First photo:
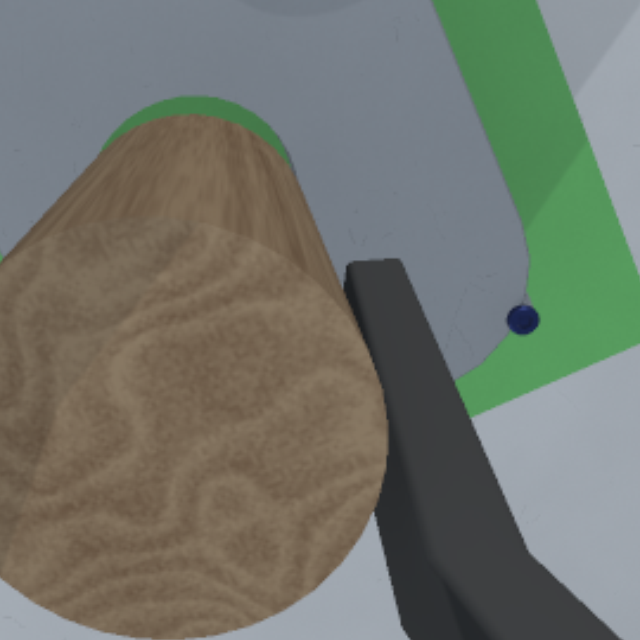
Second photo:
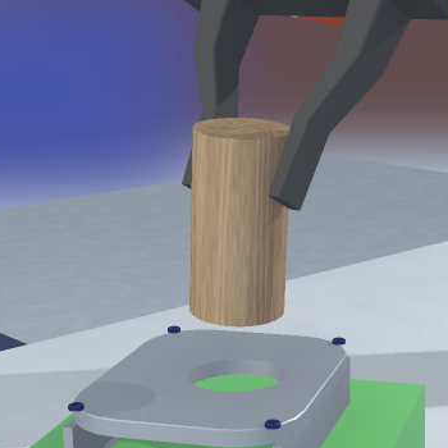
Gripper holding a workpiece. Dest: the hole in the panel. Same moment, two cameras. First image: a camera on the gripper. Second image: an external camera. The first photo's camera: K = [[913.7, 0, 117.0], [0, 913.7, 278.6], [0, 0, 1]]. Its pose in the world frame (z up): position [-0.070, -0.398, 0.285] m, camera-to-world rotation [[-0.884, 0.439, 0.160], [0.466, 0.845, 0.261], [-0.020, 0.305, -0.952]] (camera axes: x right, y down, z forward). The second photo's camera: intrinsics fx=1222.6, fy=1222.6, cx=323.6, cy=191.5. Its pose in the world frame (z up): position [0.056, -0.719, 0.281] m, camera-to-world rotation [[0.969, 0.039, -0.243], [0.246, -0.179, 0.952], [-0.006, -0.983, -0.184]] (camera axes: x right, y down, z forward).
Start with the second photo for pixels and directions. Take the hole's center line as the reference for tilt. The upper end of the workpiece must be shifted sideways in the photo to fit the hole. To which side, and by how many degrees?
Left, 3°

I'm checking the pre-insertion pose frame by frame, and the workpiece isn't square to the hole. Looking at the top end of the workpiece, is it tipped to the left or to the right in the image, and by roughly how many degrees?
To the right, about 3°

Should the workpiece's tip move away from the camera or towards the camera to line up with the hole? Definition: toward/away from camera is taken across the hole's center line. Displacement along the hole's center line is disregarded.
Away

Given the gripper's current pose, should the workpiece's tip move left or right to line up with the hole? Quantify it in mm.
1 mm left

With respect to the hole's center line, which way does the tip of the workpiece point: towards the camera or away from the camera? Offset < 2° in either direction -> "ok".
Away

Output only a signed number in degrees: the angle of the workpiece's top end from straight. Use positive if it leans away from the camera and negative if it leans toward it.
-5

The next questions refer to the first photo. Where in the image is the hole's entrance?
(192, 202)

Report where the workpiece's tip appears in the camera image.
(188, 234)

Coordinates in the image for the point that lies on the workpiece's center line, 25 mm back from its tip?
(177, 293)

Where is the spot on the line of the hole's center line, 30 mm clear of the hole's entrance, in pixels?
(207, 261)

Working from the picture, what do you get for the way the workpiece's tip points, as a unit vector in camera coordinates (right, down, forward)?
[0.12, -0.28, 0.95]

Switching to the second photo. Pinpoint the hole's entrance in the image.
(236, 374)

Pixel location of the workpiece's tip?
(237, 309)

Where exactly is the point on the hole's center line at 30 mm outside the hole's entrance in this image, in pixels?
(234, 282)

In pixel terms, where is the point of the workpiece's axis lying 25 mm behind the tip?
(239, 232)

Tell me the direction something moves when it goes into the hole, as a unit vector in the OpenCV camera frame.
[0.01, 0.98, 0.18]

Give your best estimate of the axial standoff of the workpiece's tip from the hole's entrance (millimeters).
22

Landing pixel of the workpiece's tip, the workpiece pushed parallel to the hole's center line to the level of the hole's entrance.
(238, 376)

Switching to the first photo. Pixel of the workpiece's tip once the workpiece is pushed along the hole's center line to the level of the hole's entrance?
(180, 195)
